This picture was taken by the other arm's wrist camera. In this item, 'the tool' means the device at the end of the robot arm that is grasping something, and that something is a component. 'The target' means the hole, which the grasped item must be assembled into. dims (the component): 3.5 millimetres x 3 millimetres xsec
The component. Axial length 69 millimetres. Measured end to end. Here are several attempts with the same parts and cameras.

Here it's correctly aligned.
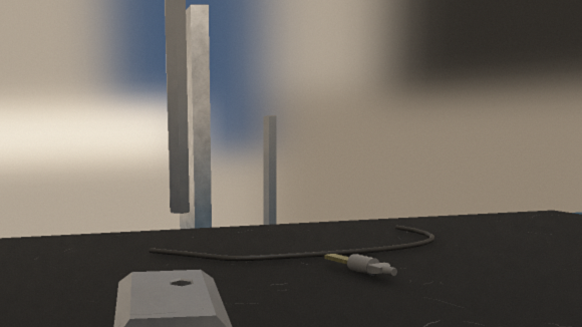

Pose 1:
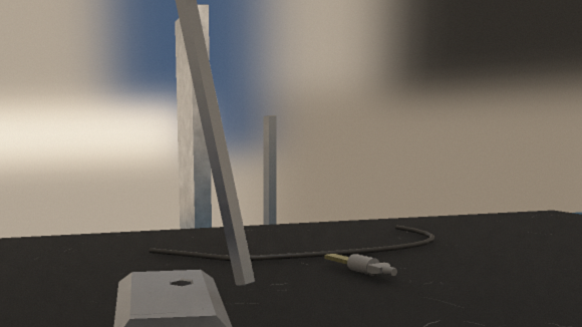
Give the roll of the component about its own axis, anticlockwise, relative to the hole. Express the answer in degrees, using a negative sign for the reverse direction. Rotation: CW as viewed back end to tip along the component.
-8

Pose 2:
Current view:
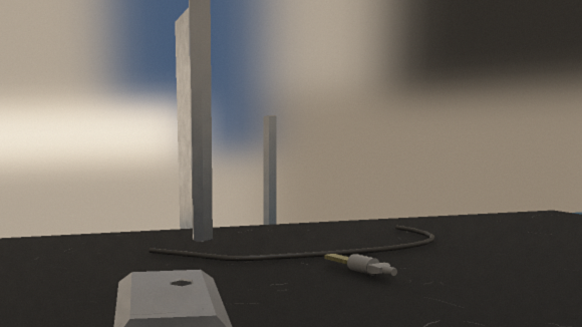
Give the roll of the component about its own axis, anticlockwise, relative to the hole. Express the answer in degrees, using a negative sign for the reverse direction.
0

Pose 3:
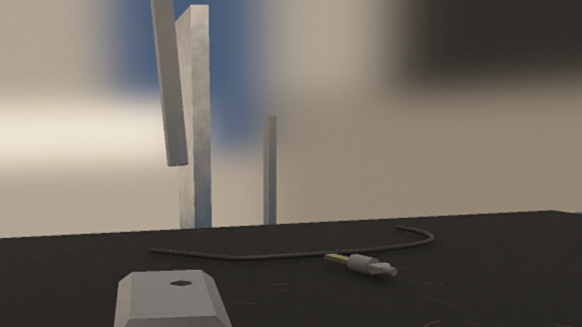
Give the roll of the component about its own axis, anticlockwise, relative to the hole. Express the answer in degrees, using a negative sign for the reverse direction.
13

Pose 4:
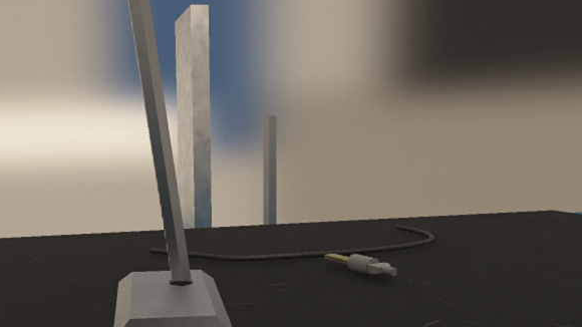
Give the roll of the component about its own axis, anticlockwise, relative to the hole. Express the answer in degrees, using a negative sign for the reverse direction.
4

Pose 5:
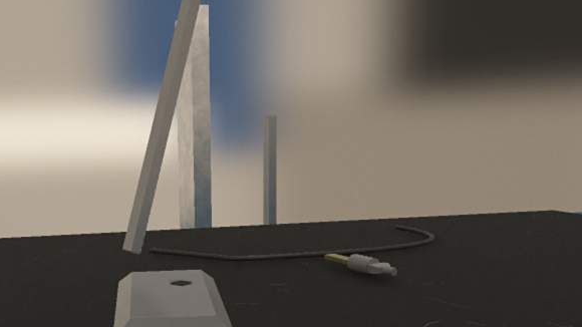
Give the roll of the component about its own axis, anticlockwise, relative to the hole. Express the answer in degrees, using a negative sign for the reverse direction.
-4

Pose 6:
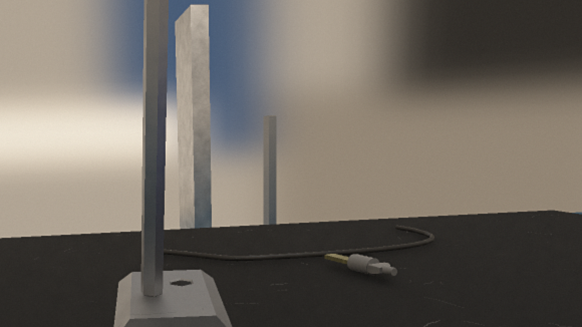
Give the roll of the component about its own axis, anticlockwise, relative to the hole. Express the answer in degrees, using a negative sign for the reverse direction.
12

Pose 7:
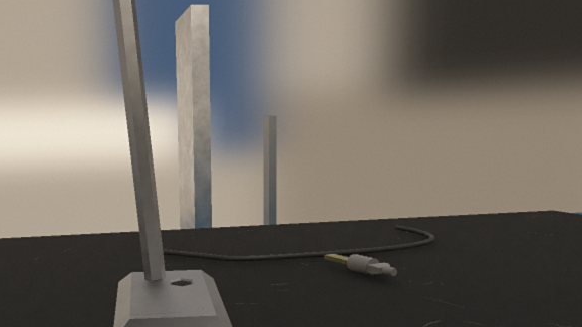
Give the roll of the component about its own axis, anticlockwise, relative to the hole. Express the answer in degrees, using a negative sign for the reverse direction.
-22
